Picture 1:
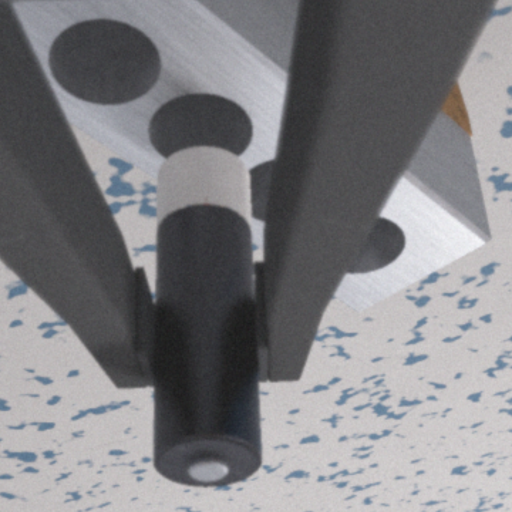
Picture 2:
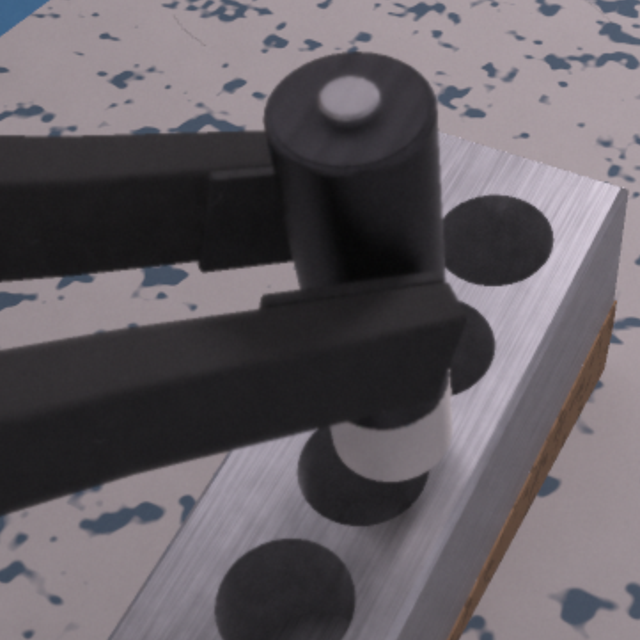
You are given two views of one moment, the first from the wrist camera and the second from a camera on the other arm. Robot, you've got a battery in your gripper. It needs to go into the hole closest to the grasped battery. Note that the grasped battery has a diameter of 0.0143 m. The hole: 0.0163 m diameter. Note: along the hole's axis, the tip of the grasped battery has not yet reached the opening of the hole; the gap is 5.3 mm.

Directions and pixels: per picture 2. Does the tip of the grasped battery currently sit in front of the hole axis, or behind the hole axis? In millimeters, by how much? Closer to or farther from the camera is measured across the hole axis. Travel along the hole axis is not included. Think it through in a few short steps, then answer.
Picture 2: tip at (392, 430), hole at (363, 466)
Picture 1: tip at (203, 176), hole at (200, 132)
Let g be the gap along the axis, d the offset away from picture 2's camera, and s the offset to the right in picture 2
s ≈ 4.3 mm
In picture 2 it looks 3.4 mm out along the axis: 0.5 g + 0.86 d - 0.03 s = 3.4
In picture 1 it looks 6.9 mm out along the axis: 0.7 g + 0.11 d + 0.7 s = 6.9
Solving: g = 5.4 mm, d = 1.0 mm
Answer: 1.0 mm behind

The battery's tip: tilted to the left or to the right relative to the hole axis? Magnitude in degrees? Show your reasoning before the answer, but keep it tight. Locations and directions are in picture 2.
Tip at (392, 430)
50 mm back along its center line: (349, 108)
If it were straight, that would be at (340, 110)
The difference has a component of 9.3 px to the right
At about 12.27 px/mm, that's 9.3 / 12.27 = 0.8 mm
Its tail end leans asin(0.8 / 50) = 1° that way, so its tip points to the left
Answer: 1° left
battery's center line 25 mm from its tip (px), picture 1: (205, 307)
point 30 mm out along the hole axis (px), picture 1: (203, 285)
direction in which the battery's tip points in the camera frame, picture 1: [-0.03, -0.81, 0.58]
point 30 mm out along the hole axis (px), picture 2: (331, 318)
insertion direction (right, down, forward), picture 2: [0.06, 0.51, 0.86]
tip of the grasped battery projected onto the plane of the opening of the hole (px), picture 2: (396, 453)
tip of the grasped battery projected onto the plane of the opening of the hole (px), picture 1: (202, 152)

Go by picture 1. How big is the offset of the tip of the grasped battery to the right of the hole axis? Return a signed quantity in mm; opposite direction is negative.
+0.3
